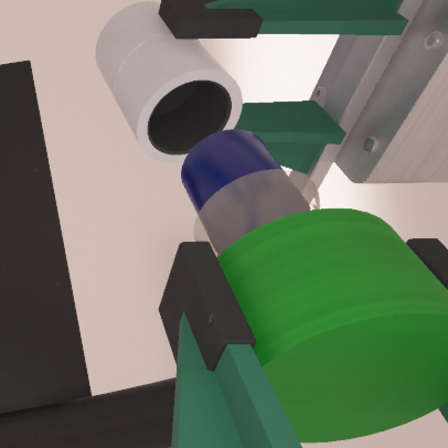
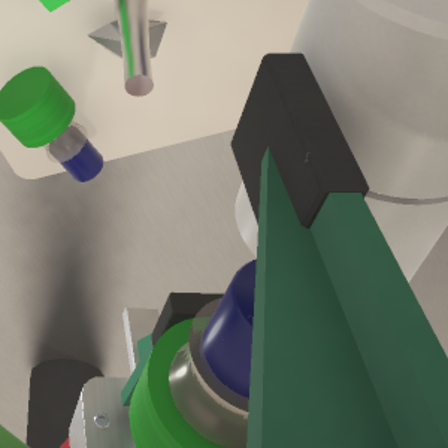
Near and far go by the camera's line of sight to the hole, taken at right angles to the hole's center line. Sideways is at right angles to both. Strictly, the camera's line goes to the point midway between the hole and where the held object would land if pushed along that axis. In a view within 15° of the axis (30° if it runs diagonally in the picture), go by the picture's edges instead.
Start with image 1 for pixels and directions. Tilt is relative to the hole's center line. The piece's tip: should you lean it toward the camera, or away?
toward
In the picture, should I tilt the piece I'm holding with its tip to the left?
Yes
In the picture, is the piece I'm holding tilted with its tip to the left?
No
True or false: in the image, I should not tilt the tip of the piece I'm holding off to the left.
False
